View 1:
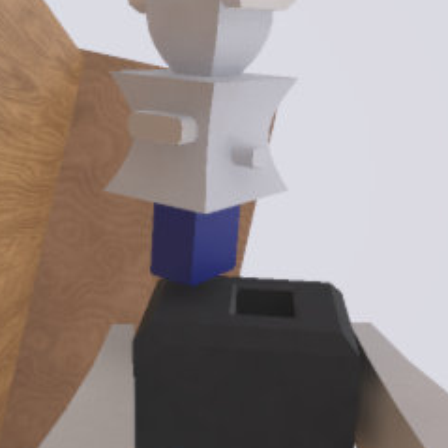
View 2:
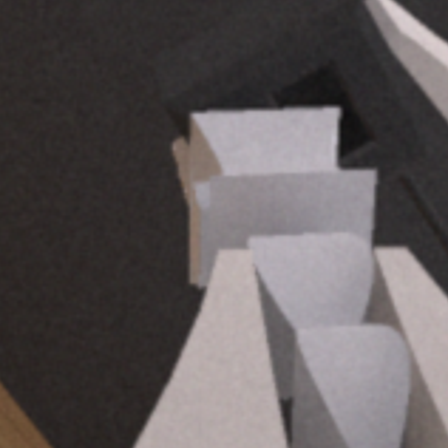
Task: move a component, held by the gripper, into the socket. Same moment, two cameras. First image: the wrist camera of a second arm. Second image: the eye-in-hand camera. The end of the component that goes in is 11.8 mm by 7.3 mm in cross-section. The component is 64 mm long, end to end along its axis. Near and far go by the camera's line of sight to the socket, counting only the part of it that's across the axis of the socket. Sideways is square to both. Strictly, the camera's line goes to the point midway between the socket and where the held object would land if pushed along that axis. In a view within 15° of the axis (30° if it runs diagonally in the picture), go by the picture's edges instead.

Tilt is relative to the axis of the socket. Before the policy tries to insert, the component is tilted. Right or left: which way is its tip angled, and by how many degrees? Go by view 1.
Left, 2 degrees
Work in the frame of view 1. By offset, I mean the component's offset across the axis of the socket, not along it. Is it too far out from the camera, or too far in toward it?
Too far out from the camera, 2.7 mm.
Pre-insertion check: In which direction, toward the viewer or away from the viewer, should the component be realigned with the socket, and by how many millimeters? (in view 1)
Toward the viewer, 2.7 mm
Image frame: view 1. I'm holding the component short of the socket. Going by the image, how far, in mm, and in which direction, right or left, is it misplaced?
10.6 mm, left
